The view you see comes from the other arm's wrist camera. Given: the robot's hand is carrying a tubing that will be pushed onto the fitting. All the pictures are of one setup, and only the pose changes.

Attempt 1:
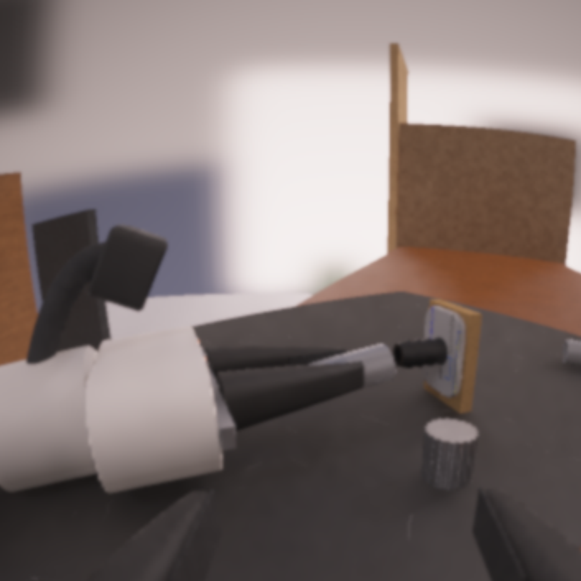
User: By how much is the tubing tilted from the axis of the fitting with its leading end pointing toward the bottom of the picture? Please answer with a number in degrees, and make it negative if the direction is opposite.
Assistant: -9
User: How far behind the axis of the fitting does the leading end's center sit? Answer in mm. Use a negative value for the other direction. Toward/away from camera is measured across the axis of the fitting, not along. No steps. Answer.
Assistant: -5.0
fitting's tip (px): (397, 355)

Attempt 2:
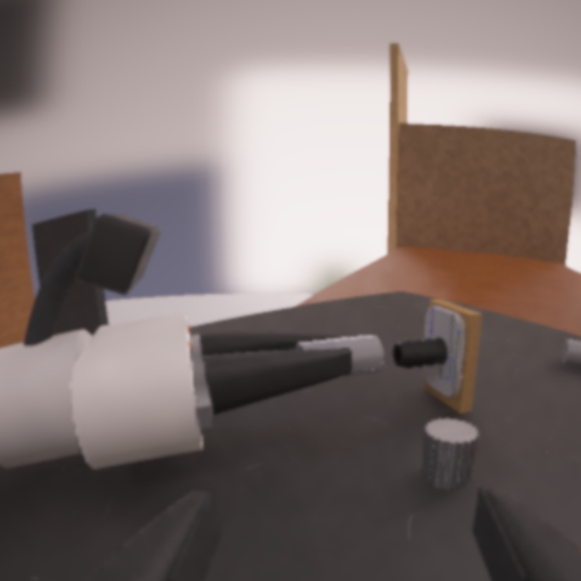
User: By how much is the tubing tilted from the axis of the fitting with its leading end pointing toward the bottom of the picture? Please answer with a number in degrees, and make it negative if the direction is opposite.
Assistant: 0
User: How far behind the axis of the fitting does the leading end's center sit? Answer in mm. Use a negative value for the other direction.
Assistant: -0.4
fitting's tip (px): (397, 355)

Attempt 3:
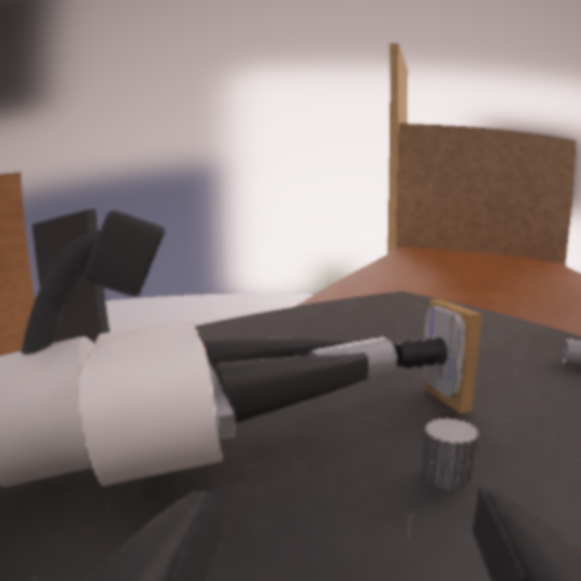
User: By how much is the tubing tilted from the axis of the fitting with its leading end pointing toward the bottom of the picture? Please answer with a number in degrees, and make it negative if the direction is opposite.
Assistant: -4
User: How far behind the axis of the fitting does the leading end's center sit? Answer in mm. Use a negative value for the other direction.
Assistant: -6.1
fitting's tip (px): (397, 355)
